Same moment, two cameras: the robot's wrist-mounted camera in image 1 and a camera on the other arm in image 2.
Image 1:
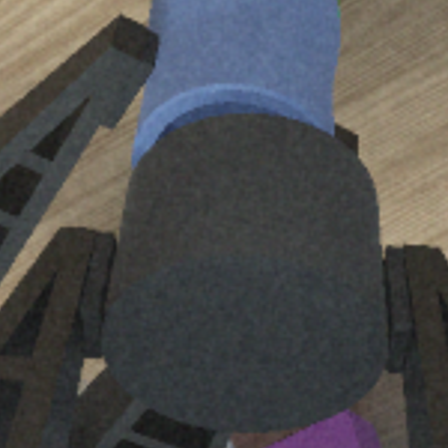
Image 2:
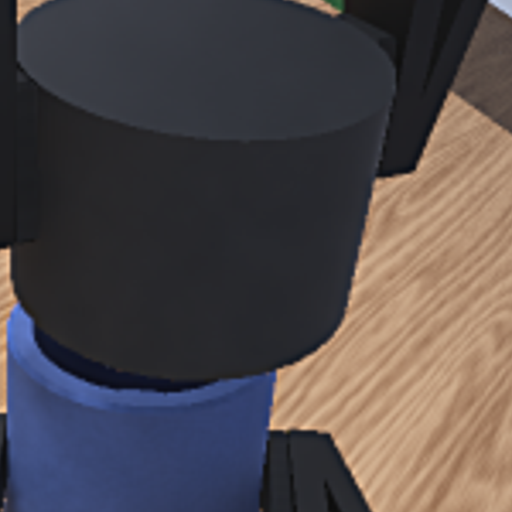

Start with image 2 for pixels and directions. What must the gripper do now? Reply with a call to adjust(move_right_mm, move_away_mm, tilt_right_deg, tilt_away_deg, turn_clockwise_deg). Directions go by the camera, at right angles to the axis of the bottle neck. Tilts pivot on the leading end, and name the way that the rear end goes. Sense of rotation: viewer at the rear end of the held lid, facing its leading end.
adjust(-3.4, -0.1, -1, 2, 0)
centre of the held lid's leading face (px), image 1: (252, 208)
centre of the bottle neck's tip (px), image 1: (233, 169)
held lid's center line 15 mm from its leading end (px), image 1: (248, 288)
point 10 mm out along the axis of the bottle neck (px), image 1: (230, 215)
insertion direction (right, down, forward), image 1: [0.01, -0.65, 0.76]
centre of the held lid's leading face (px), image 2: (180, 277)
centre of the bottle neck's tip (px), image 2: (144, 326)
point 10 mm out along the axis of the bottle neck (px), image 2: (150, 246)
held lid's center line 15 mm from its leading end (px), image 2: (194, 151)
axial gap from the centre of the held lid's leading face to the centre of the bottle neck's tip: 6.5 mm
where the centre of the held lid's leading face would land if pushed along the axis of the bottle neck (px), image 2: (175, 328)
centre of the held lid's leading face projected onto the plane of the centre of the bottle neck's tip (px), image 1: (254, 178)
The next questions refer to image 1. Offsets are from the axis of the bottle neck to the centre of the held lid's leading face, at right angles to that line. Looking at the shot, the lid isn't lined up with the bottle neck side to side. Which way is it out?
Right
